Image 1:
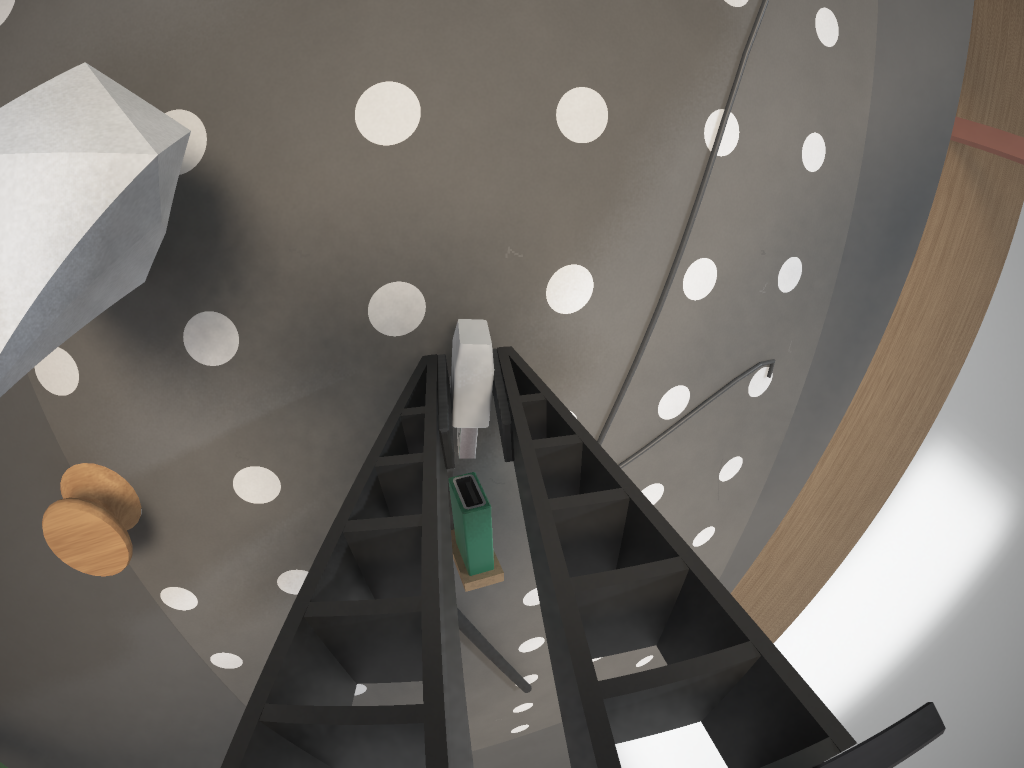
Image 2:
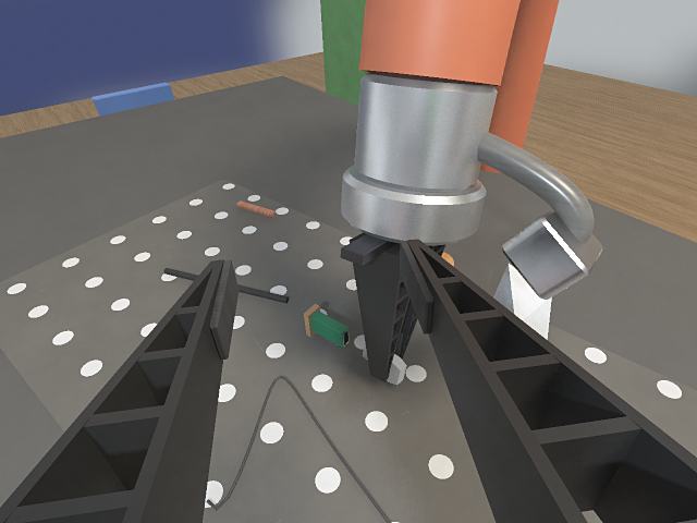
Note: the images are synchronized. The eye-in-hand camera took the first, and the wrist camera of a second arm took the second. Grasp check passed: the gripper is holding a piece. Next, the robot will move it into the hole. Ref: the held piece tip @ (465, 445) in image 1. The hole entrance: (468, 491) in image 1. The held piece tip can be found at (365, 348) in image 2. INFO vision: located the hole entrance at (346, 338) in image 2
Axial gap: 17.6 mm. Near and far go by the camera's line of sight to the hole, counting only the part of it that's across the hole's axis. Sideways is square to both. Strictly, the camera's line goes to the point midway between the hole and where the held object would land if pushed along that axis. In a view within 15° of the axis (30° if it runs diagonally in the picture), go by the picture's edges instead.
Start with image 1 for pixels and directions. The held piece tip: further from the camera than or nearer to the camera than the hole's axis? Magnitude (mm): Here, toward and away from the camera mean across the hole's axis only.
Further, 0.1 mm
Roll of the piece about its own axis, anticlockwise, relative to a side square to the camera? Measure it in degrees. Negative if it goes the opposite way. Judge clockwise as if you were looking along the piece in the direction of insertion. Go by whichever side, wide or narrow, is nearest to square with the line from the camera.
6
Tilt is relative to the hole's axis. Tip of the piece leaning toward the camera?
Yes
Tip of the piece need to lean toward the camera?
No
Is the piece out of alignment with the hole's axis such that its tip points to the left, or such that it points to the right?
Left
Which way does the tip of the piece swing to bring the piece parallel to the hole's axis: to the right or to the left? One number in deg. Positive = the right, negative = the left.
7
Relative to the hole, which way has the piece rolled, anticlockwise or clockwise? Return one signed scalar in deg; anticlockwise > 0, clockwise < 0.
-13
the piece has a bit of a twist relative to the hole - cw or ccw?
cw
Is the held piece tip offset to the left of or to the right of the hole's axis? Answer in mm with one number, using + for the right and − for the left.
0.2
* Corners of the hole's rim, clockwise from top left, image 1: (455, 479), (470, 475), (483, 503), (466, 507)
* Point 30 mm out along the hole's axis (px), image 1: (462, 408)
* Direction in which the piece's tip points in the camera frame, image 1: [-0.11, 0.86, 0.49]
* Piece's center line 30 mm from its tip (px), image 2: (396, 371)
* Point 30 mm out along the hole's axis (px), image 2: (379, 356)
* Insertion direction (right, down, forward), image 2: [-0.80, -0.38, 0.46]
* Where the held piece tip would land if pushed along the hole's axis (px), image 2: (346, 338)
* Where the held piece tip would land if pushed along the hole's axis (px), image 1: (469, 491)
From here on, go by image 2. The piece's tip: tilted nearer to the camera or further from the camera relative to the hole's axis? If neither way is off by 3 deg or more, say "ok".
Further
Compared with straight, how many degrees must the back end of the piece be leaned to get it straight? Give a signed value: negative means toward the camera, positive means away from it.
+4°
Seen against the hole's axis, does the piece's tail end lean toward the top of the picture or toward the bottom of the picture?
Down
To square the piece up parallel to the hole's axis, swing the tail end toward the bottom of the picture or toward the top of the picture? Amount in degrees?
Up, 6 deg
